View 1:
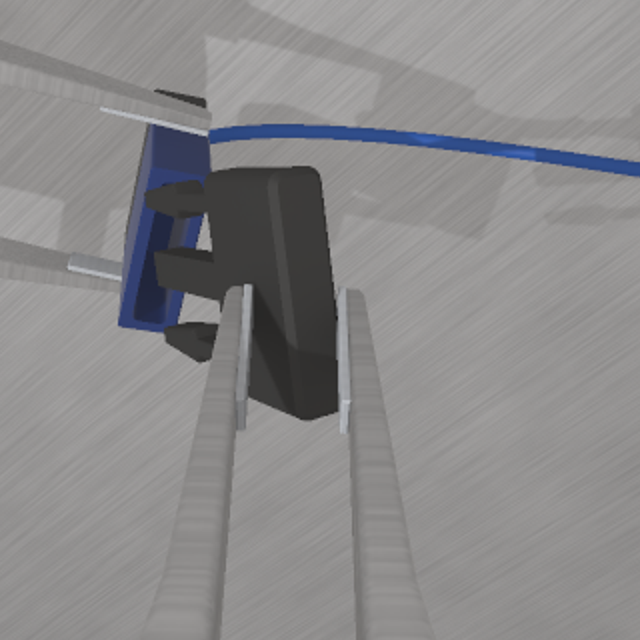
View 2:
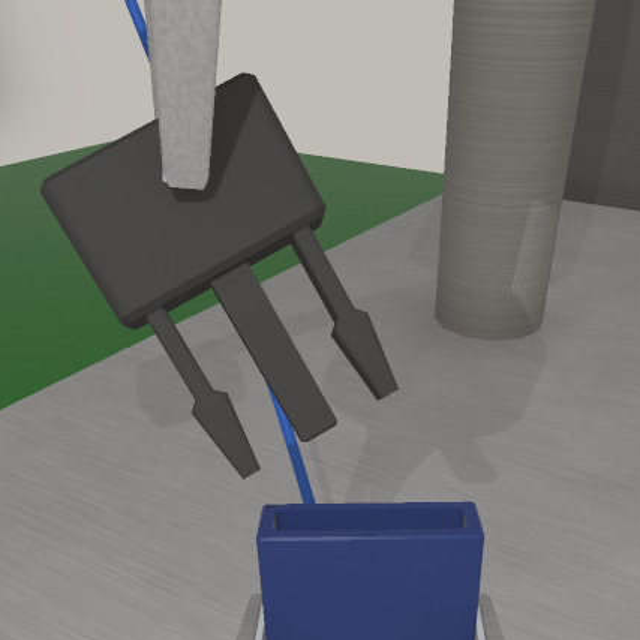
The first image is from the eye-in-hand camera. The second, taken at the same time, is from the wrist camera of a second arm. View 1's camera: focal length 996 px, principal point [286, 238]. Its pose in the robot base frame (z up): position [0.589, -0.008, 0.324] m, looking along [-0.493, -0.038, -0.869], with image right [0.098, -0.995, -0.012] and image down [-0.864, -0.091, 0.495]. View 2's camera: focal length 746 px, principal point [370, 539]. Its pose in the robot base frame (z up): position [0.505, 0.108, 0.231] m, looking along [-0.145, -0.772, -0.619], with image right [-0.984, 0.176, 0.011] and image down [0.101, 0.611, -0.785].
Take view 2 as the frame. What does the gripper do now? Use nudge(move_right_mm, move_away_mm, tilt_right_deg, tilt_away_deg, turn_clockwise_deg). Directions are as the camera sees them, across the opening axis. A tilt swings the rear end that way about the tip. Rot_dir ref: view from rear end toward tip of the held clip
nudge(7.8, 0.2, 29, -21, 14)
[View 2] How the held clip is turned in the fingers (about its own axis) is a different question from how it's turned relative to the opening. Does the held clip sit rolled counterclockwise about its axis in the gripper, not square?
Yes
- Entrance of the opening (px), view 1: [163, 256]
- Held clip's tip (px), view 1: [169, 265]
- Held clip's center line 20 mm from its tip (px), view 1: [217, 275]
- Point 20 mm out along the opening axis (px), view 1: [162, 314]
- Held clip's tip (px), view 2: [320, 434]
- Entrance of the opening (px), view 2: [369, 518]
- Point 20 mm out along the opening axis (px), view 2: [369, 407]
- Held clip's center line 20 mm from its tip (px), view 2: [254, 319]
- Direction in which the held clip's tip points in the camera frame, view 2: [0.49, 0.85, 0.18]
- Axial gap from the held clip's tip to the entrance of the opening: 15.8 mm
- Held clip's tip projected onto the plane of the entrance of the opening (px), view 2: [323, 520]
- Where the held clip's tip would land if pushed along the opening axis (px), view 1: [169, 222]
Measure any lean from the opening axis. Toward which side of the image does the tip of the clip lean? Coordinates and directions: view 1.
Left
